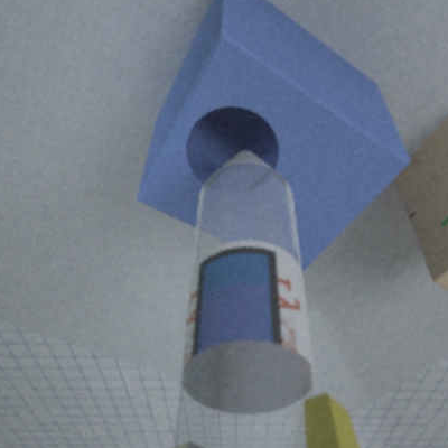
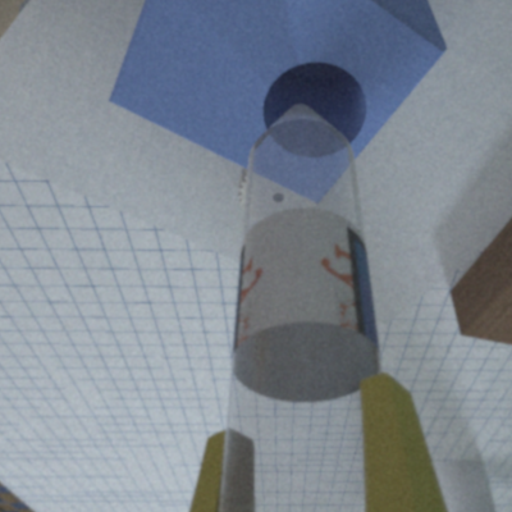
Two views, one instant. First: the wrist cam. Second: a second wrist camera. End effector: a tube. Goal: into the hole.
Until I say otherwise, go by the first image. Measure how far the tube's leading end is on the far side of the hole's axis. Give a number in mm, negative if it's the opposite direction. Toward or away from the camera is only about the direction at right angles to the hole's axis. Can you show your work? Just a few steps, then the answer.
The first image: leading end at [245, 160], hole at [232, 153]
The second image: leading end at [300, 115], hole at [314, 113]
Let g be the gap along the axis, d the offset away from the first image's camera, and s the offset to the right in the first image
s ≈ 4.4 mm
In the first image it looks 2.0 mm out along the axis: 0.49 g + 0.87 d - 0.02 s = 2.0
In the second image it looks 0.1 mm out along the axis: 0.51 g - 0.85 d - 0.09 s = 0.1
Solving: g = 2.6 mm, d = 1.0 mm
So: 1.0
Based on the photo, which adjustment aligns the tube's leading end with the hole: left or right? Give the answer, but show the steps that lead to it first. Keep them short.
Leading end at [245, 160], hole at [232, 153]
Gap along the axis ≈ 2.5 mm
Pushed straight in, it lands at [245, 156]
Its miss has a component of 13.1 px right
Scale that way ≈ 3.01 px/mm
Offset = 13.1 / 3.01 = 4.4 mm
So: Left
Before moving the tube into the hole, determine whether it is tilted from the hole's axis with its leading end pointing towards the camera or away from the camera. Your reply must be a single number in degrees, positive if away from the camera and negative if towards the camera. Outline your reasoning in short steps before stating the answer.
If it were straight, the tube would be seen about 30° from end-on
It's seen about 30° from end-on
Its back end leans 30 - 30 = 0°
So: 0
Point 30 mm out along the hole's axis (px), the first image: [231, 208]
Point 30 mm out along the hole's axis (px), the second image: [318, 176]
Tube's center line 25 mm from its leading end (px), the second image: [301, 167]
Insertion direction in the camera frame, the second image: [-0.01, -0.78, 0.63]
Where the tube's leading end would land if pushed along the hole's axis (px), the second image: [300, 110]
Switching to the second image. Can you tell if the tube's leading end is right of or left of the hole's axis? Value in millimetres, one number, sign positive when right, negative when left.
-4.3
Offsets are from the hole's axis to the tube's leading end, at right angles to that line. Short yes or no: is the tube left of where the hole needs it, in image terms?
Yes
